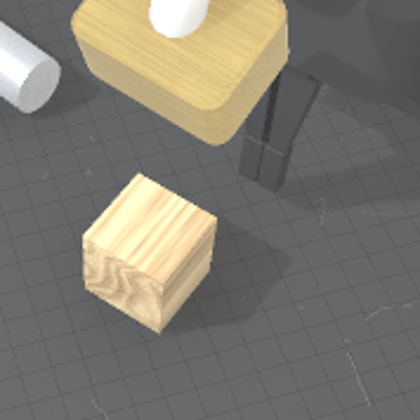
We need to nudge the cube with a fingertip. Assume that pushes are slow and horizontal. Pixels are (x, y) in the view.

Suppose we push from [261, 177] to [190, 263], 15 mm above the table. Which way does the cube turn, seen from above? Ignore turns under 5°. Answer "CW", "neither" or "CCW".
CW
